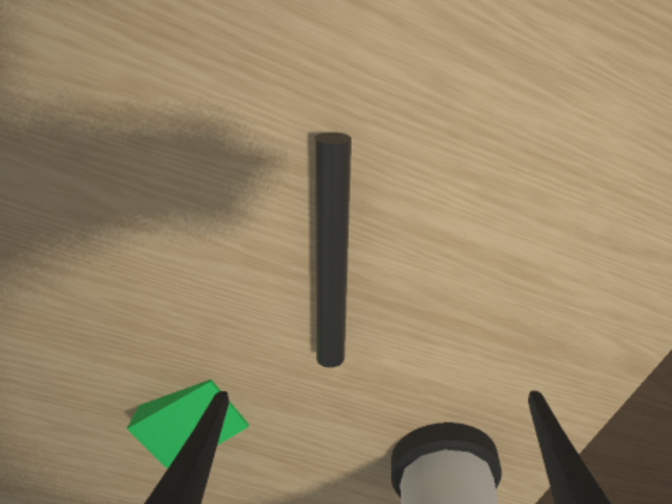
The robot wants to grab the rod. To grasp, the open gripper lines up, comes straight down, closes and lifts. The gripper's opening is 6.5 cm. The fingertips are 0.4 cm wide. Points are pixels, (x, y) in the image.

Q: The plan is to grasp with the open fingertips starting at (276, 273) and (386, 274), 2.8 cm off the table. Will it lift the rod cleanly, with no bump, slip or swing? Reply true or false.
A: false
